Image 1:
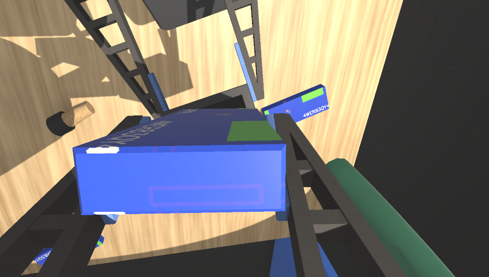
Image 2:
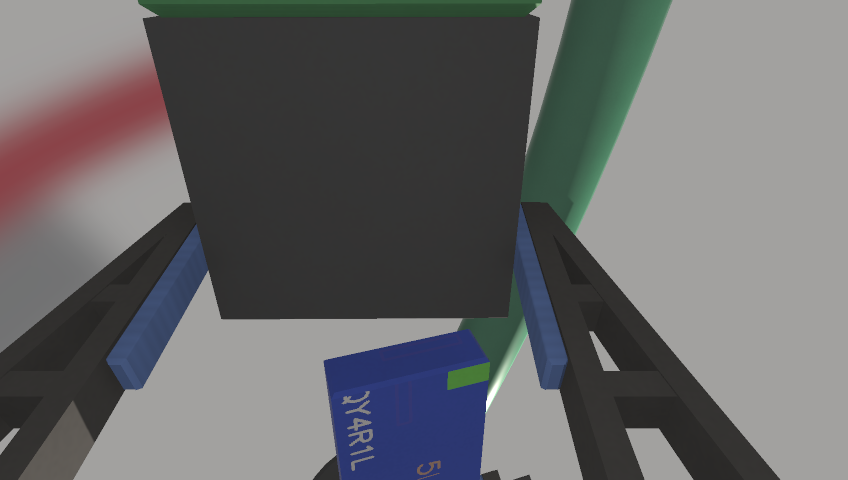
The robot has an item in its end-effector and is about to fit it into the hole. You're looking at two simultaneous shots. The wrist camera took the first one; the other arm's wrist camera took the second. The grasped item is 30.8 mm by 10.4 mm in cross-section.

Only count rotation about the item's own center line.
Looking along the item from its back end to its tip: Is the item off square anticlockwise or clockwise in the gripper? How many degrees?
0°
